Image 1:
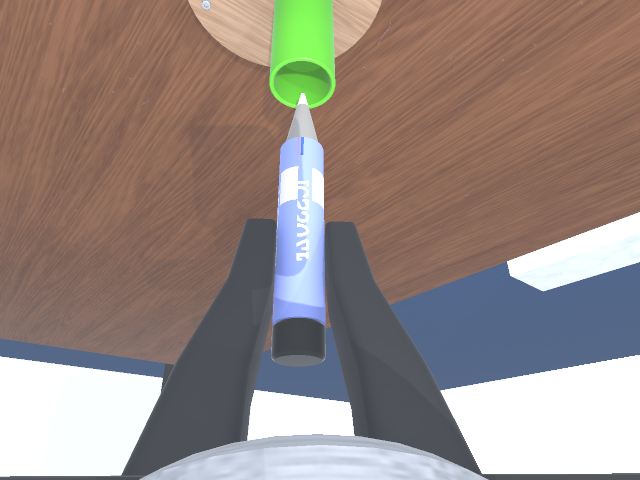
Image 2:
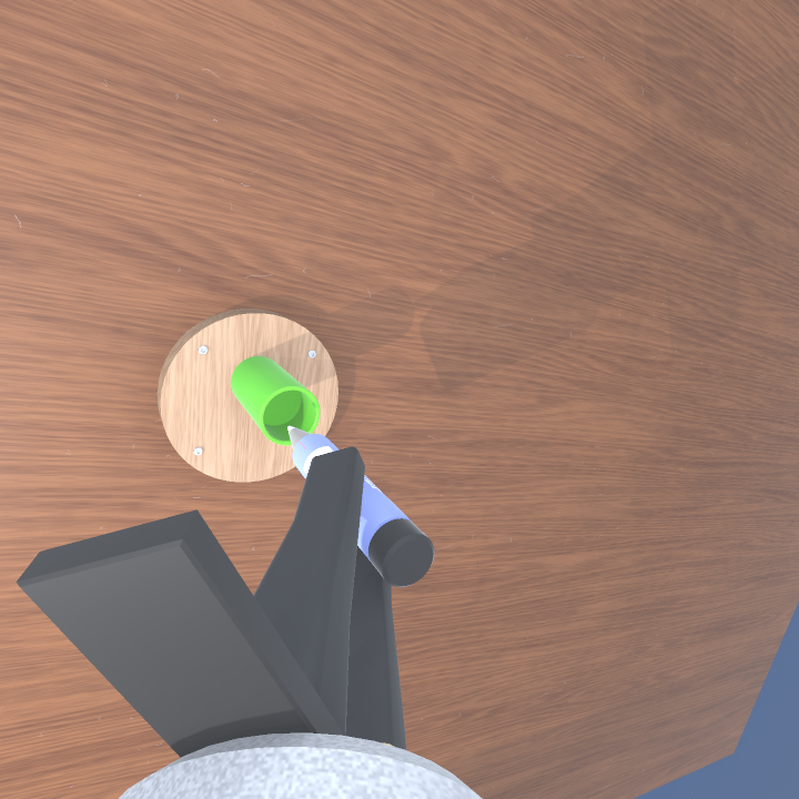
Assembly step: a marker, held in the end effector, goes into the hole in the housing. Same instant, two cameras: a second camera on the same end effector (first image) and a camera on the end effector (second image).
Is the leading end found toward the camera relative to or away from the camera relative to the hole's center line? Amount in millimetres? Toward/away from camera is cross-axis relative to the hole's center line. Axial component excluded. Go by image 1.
4 mm toward
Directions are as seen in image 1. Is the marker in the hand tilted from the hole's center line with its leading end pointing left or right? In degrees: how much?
0°
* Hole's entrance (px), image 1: (302, 85)
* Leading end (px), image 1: (302, 94)
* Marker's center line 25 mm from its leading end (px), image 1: (302, 144)
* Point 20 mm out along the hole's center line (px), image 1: (301, 122)
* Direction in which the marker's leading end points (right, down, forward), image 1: [-0.01, -0.88, 0.48]
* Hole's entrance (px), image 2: (290, 416)
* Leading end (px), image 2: (289, 427)
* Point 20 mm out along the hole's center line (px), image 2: (306, 432)
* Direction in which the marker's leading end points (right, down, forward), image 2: [-0.47, -0.29, 0.83]
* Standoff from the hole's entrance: 9 mm
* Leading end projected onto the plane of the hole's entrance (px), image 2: (283, 420)
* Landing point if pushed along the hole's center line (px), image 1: (303, 78)
